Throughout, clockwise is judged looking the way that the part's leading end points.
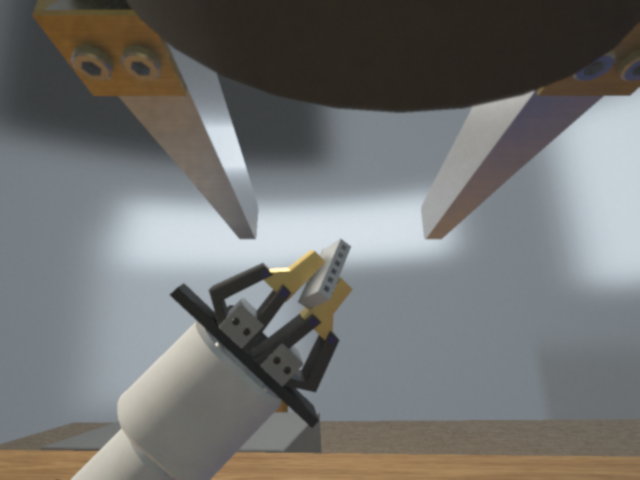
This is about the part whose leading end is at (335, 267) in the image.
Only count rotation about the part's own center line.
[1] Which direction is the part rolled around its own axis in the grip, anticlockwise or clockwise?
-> clockwise
